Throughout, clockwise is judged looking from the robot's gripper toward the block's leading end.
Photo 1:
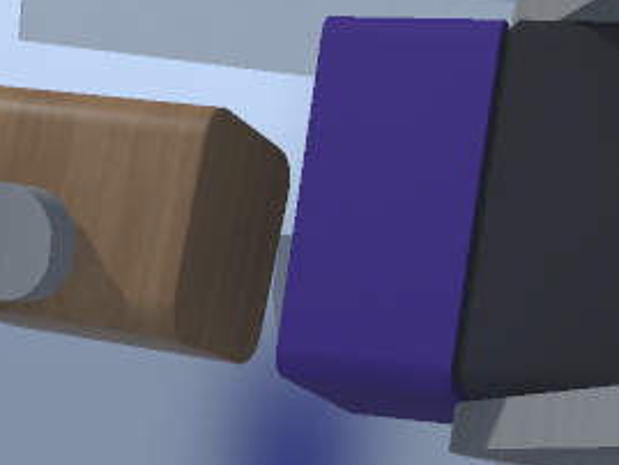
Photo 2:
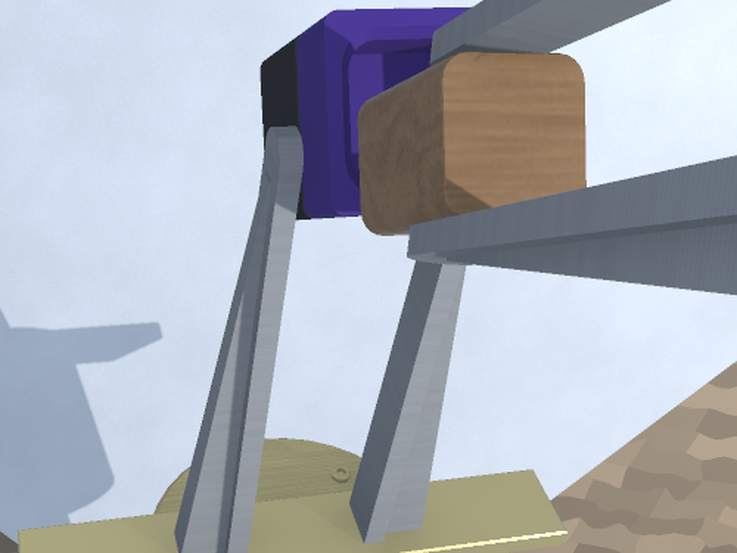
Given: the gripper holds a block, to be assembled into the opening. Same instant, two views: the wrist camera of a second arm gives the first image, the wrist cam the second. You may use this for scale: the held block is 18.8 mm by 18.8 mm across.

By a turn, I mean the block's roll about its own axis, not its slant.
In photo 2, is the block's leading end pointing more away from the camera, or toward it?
Away

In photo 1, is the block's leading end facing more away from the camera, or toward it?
Toward

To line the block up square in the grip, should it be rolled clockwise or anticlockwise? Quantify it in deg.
Clockwise, 9°
